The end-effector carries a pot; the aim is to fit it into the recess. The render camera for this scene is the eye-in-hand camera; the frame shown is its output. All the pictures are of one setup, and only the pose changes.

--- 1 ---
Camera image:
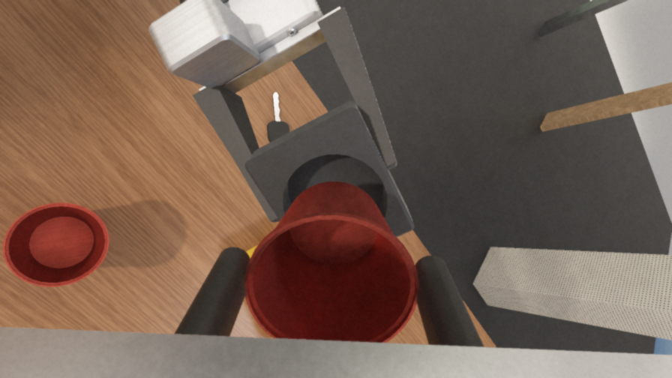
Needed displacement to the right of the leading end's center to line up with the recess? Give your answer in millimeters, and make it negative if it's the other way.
0

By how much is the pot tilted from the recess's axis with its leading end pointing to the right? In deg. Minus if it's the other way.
0

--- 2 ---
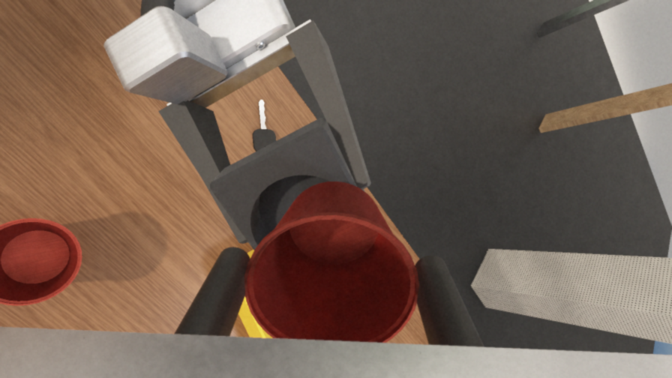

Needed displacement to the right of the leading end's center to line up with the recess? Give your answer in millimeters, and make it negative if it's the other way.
-14

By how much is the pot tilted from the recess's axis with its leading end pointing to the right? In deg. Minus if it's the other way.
0
